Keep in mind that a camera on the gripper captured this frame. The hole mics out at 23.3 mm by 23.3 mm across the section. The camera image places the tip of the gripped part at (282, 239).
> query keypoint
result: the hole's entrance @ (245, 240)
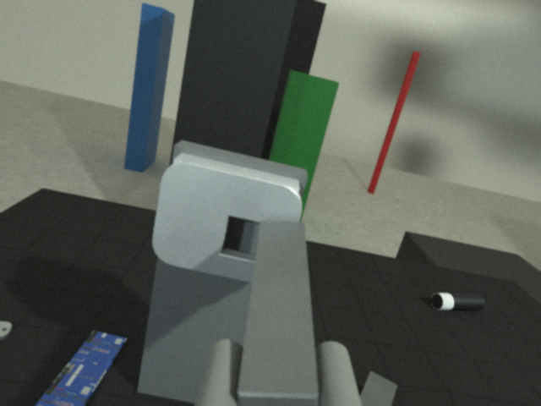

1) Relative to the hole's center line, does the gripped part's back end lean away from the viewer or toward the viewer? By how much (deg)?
Away, 6°
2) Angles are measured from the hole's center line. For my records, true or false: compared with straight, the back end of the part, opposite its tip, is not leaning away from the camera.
False
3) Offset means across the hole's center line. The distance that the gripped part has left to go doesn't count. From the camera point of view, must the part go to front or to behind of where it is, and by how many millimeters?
To behind, 4.2 mm
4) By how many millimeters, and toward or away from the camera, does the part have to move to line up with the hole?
4.2 mm away from the camera.
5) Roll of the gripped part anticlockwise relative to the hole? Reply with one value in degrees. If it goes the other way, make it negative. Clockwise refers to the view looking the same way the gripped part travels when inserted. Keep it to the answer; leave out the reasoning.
12
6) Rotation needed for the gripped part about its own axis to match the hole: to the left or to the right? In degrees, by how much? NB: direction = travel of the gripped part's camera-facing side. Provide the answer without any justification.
Right, 12°
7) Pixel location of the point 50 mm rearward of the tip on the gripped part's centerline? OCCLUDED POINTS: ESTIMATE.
(280, 299)
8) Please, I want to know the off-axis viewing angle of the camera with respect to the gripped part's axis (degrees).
30°
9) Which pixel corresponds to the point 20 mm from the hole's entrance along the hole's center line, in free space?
(241, 257)
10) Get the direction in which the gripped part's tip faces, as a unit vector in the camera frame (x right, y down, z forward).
[0.03, -0.42, 0.91]
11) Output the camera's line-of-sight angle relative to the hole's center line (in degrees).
25°
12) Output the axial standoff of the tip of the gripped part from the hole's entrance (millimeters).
2.5 mm
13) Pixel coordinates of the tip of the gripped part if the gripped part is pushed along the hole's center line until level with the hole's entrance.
(282, 237)
